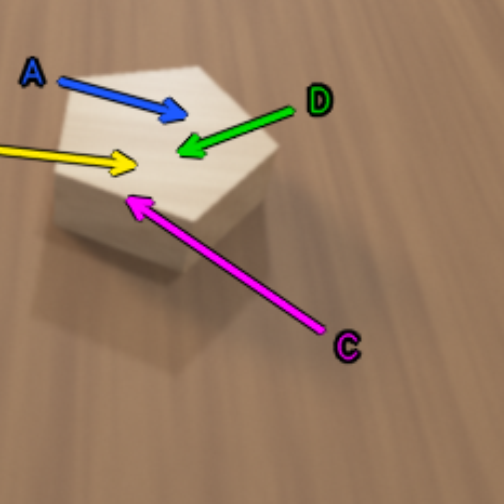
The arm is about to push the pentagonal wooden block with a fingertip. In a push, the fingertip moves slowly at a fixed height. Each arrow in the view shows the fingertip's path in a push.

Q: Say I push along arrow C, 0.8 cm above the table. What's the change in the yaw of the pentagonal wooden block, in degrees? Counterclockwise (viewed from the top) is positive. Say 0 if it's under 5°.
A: -26
